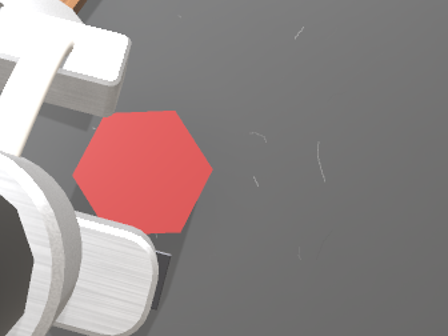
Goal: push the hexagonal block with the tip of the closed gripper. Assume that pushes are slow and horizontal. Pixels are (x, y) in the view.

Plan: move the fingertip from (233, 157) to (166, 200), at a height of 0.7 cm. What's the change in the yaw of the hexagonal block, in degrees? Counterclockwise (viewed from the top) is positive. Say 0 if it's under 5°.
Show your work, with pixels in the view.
In the view, it goes mostly left.
The center of mass is at (142, 173).
The push's line passes below the center of mass.
Pushing left, below the center of mass, turns it clockwise.
Answer: -32
